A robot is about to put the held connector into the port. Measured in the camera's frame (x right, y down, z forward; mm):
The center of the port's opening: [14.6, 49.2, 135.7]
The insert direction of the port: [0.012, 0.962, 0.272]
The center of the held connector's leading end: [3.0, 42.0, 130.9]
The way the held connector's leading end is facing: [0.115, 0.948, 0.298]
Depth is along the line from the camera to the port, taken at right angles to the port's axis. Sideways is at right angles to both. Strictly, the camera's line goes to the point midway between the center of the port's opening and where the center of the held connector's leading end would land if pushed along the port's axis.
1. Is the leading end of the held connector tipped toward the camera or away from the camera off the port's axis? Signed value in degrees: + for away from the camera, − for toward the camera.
+2
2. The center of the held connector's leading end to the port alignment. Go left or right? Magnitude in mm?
11.3 mm right
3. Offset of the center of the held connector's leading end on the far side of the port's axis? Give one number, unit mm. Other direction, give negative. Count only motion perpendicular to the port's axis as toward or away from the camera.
-3.4
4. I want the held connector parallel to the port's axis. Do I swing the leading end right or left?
left
